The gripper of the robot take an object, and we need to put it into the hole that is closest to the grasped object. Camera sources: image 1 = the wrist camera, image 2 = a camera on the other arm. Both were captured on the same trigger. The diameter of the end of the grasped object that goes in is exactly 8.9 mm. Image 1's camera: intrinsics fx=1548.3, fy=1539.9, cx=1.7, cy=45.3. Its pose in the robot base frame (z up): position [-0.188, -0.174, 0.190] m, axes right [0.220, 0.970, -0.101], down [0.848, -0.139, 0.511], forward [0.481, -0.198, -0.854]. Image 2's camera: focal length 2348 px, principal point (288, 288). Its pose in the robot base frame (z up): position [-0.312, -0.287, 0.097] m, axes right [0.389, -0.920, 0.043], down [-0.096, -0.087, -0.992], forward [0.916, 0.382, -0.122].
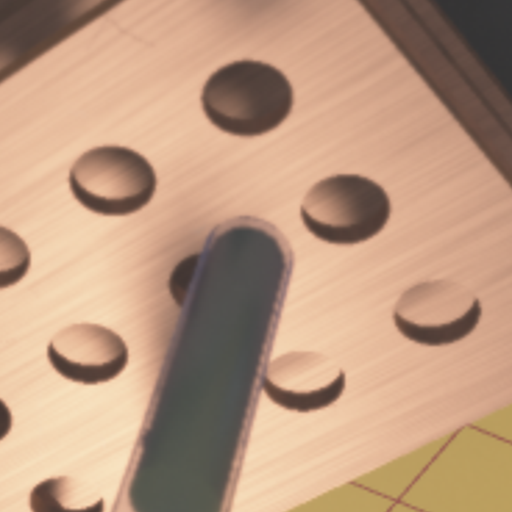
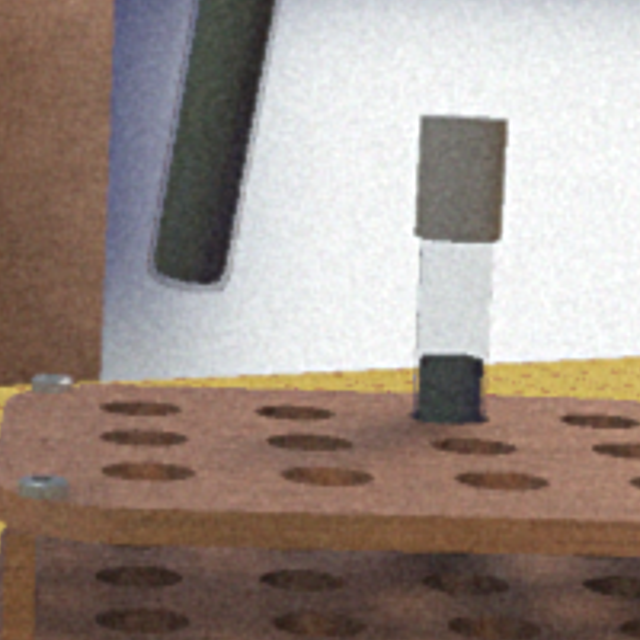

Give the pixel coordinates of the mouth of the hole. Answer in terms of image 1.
(247, 98)

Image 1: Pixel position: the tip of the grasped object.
(250, 250)

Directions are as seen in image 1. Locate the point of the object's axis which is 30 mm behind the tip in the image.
(189, 451)

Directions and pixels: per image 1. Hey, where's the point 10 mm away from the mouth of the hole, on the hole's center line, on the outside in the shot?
(250, 151)

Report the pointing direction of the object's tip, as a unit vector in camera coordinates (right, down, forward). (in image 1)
[0.30, -0.45, 0.84]

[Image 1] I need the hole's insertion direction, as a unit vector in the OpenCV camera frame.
[0.10, -0.51, 0.85]

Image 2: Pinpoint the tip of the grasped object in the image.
(186, 280)

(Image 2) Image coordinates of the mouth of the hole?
(148, 471)

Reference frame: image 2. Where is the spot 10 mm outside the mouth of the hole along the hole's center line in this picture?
(151, 376)

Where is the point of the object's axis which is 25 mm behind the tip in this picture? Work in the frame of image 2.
(228, 48)

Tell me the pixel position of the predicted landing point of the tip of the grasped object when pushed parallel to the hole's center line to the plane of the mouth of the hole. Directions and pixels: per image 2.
(179, 464)

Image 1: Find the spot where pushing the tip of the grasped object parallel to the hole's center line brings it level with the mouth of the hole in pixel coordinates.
(244, 140)

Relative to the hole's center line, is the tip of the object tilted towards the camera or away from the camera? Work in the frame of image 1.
Away

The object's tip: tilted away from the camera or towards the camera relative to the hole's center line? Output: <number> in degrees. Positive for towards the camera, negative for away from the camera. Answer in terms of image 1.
-4

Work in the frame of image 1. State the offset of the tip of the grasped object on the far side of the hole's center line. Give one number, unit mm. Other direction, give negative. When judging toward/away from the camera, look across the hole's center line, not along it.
+5

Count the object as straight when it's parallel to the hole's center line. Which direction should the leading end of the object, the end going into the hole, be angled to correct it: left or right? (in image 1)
left
